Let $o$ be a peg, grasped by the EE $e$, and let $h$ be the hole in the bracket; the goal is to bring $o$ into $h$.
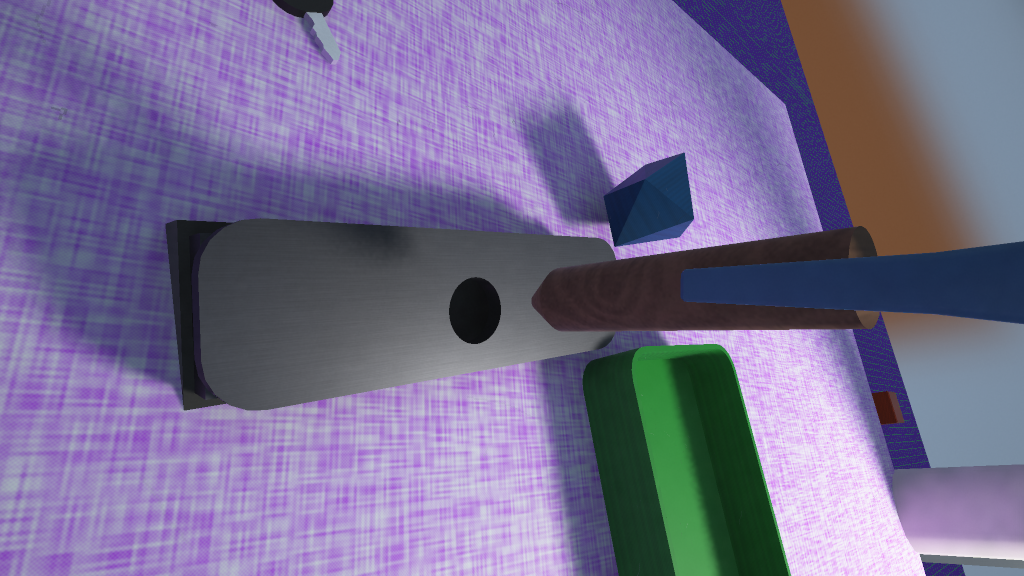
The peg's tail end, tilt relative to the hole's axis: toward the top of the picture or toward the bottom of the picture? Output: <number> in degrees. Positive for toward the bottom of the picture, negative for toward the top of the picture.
-4
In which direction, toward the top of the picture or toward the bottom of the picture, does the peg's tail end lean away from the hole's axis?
up
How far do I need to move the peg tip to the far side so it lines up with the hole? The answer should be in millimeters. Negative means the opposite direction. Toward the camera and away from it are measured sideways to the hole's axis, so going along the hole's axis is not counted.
1.4
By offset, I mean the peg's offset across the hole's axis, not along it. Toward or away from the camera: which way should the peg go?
Away from the camera
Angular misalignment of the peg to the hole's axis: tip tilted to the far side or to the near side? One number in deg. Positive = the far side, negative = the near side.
3
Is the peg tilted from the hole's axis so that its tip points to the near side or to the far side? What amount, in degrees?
far side, 3°
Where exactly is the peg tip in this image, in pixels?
[537, 301]
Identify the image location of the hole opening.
[476, 310]
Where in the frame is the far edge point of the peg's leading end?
[542, 301]
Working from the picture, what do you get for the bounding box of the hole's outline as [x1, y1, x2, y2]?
[449, 277, 500, 344]
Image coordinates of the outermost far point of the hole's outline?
[500, 311]
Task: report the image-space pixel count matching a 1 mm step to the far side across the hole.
2.3
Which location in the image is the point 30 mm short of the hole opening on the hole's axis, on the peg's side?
[542, 313]
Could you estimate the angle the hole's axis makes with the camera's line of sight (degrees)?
39°
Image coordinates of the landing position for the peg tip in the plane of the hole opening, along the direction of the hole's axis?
[473, 299]
